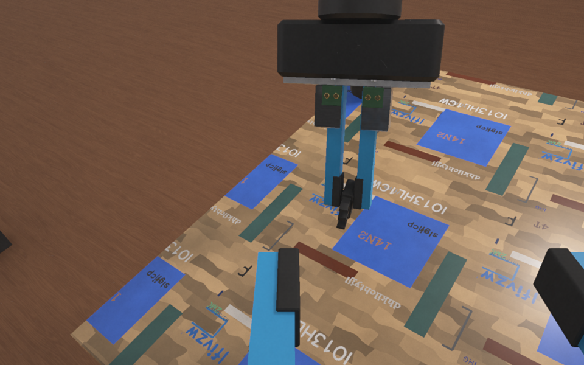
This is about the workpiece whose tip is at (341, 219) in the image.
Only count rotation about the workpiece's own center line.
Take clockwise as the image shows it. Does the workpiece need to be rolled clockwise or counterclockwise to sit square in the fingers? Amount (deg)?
Counterclockwise, 6.8 deg
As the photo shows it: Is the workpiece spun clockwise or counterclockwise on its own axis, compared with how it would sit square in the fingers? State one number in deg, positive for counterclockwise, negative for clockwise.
-6.8
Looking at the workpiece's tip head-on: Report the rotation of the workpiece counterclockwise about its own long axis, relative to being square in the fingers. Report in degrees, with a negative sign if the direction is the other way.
-6.8
